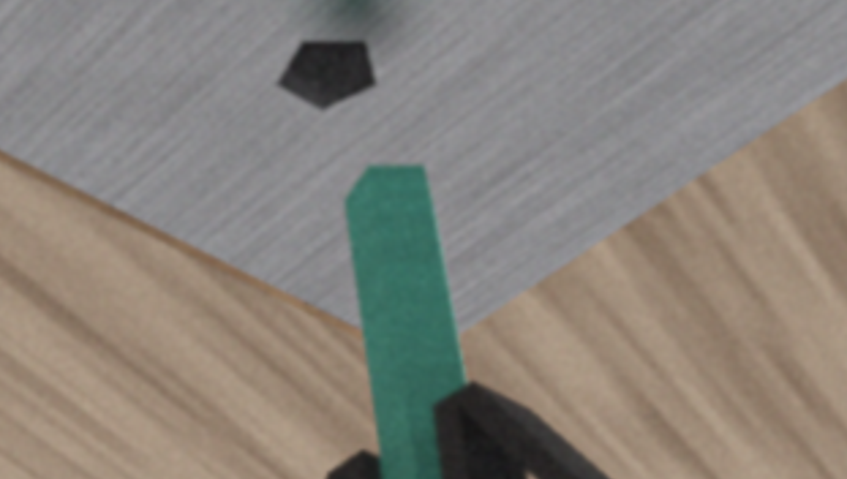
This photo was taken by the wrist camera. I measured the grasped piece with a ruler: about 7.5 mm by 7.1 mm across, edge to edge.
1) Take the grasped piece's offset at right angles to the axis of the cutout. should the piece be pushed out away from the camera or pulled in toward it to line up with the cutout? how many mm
pulled in toward the camera, 4 mm
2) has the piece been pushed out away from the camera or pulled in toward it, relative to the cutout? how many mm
pushed out away from the camera, 4 mm
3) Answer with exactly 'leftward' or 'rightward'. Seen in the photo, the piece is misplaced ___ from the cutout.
rightward
